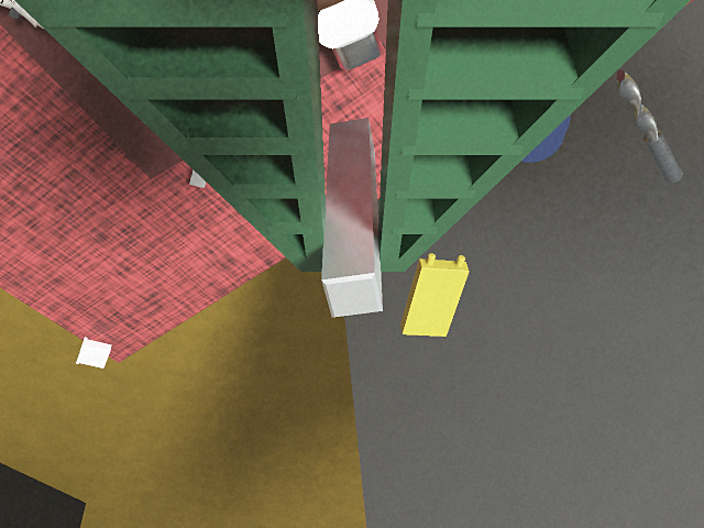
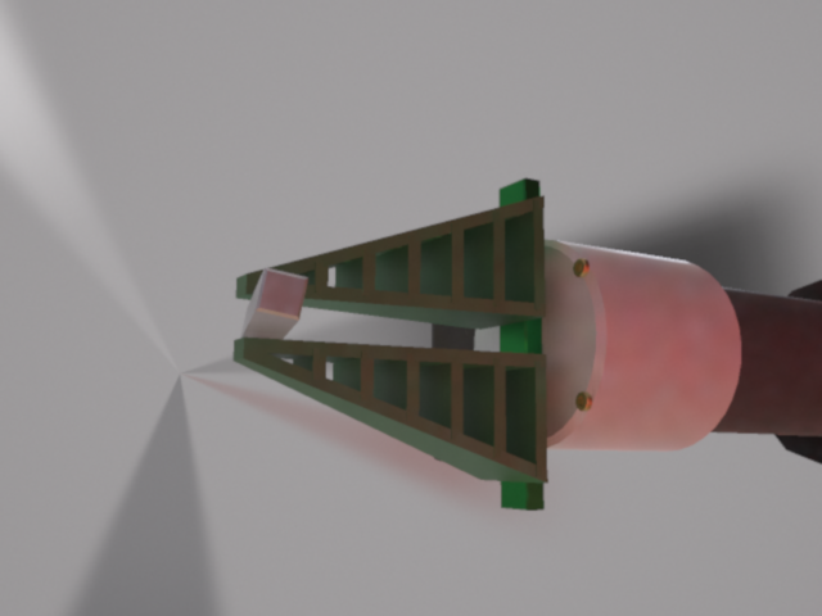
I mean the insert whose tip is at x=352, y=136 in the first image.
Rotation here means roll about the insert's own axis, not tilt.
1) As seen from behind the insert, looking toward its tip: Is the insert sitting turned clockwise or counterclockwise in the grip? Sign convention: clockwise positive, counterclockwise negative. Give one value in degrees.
-10
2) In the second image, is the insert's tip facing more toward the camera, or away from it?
Toward
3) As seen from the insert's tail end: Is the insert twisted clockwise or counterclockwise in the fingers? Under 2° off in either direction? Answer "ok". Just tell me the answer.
Counterclockwise
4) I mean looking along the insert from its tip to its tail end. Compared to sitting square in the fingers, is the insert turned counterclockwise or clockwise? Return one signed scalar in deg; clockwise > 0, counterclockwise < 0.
10
